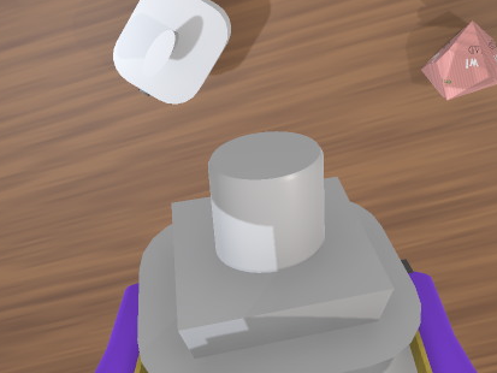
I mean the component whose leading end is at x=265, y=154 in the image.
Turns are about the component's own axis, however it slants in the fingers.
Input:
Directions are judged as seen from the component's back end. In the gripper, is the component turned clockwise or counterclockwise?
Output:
Clockwise
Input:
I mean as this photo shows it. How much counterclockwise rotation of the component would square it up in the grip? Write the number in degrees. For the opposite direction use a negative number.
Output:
-10
